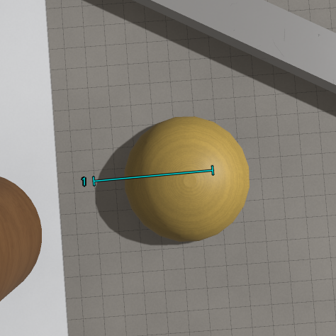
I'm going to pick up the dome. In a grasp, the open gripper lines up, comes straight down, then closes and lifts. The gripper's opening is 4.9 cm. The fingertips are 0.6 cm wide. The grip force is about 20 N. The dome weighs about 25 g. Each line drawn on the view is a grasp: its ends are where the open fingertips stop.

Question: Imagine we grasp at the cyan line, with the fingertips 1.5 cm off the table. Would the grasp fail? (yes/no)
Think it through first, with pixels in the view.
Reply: Open fingertips: (93, 181) and (212, 170)
Way in: a finger hits the dome at (216, 175).
Answer: yes
